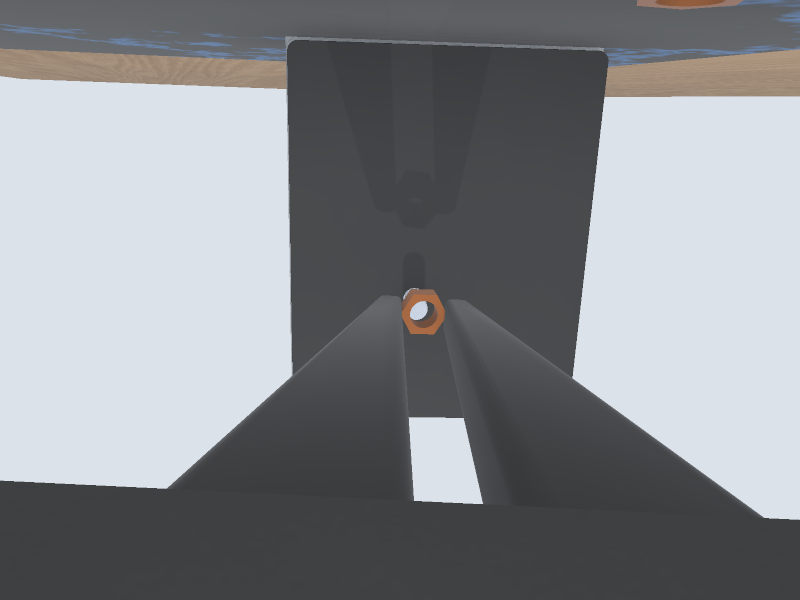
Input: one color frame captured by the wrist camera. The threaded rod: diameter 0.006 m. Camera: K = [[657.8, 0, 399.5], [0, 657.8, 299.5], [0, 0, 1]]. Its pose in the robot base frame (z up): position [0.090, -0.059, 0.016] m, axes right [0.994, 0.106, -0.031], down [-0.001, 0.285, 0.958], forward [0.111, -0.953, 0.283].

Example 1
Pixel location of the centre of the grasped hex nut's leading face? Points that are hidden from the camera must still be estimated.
(420, 308)

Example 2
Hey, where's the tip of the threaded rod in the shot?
(416, 309)

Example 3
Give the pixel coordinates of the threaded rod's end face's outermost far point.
(418, 319)

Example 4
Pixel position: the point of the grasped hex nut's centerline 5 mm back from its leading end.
(423, 314)

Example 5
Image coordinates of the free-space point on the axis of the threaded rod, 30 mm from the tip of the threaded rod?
(424, 351)

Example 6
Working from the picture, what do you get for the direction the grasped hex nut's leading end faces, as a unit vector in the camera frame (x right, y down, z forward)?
[-0.12, -0.27, 0.95]

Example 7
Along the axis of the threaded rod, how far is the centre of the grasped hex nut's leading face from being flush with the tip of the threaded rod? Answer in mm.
10 mm

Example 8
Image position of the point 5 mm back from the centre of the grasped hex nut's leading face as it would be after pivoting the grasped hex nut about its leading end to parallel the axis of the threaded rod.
(422, 314)

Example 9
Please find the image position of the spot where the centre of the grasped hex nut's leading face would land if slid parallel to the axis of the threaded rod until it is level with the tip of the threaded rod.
(418, 296)

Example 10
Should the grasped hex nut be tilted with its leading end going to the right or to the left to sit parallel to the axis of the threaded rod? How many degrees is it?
Right, 5°

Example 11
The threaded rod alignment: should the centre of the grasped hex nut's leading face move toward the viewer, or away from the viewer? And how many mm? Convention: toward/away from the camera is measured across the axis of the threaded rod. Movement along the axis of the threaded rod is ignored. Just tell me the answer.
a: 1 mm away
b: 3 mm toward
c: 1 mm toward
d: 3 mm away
d

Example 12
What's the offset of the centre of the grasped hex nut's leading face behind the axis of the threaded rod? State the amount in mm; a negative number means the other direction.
-3

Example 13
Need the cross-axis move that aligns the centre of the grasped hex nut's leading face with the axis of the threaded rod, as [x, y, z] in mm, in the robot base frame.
[-0.3, 0.0, 3.4]

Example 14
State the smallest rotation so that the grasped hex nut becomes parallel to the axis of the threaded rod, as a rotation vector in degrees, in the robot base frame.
[1, 0, 5]

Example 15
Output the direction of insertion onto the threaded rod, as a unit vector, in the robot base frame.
[0.07, -1.00, 0.00]
